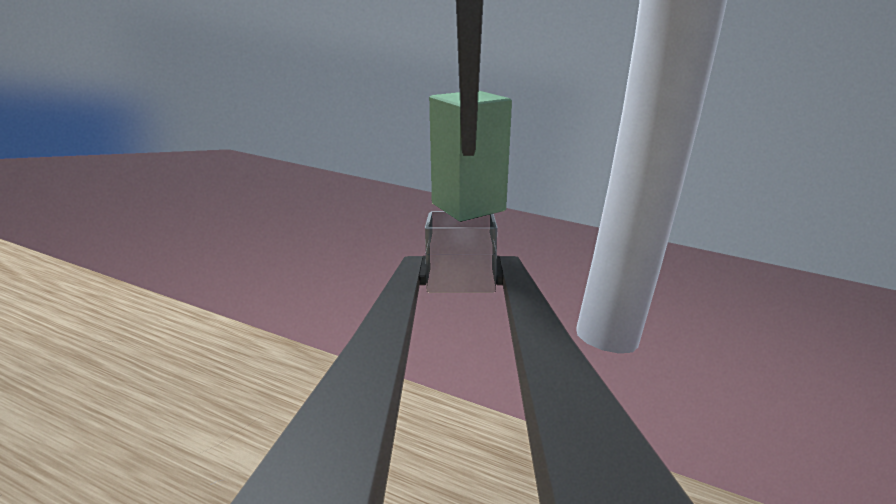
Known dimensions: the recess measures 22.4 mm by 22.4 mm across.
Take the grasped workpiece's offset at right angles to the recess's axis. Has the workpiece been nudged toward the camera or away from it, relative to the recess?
Away from it
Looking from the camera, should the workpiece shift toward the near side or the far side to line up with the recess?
Near side
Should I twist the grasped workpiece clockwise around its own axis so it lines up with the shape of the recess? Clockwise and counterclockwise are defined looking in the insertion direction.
yes
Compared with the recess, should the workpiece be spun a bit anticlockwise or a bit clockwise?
clockwise
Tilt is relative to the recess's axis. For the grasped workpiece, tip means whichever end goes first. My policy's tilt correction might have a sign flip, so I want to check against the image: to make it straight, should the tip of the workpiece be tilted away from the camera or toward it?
The tip should be tilted toward the camera.
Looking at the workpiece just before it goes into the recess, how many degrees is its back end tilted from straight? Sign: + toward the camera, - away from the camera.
+9.5°
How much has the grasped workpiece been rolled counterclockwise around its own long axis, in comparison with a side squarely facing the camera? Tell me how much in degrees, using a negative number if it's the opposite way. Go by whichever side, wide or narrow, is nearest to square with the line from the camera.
32.7
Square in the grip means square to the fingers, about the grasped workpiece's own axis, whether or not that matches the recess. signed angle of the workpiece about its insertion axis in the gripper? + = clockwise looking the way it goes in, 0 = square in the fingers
-31.7°
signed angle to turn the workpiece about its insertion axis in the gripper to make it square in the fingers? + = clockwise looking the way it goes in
+31.7°
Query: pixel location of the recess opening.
(461, 218)
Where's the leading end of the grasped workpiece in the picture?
(468, 207)
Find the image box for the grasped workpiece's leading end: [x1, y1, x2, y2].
[433, 195, 503, 222]
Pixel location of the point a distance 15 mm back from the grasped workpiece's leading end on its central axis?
(468, 168)
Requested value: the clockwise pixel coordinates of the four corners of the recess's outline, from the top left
(432, 211), (490, 211), (493, 226), (428, 227)
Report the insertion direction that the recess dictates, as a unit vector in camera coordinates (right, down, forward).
[0.01, 0.95, 0.31]
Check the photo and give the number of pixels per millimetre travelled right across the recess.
2.8
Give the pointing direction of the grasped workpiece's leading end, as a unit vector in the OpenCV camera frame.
[0.01, 0.89, 0.46]
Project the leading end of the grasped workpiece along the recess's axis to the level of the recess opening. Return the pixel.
(468, 215)
